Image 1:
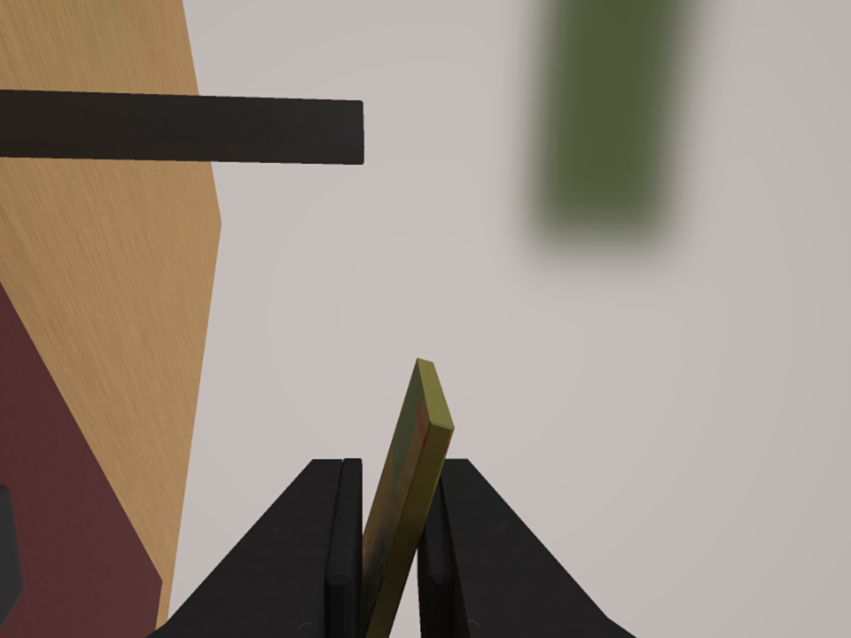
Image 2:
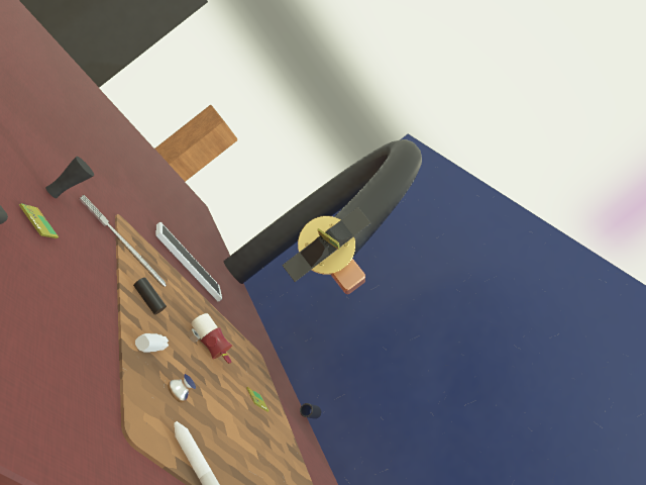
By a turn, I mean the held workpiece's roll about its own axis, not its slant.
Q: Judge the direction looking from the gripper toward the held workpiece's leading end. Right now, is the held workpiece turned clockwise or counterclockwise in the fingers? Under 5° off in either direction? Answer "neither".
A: clockwise
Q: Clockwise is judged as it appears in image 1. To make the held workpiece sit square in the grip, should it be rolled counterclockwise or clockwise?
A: counterclockwise
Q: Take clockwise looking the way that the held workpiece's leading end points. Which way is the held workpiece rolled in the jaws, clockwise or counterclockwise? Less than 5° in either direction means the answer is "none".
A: clockwise
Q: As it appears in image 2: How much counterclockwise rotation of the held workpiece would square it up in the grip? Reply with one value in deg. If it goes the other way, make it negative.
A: -16
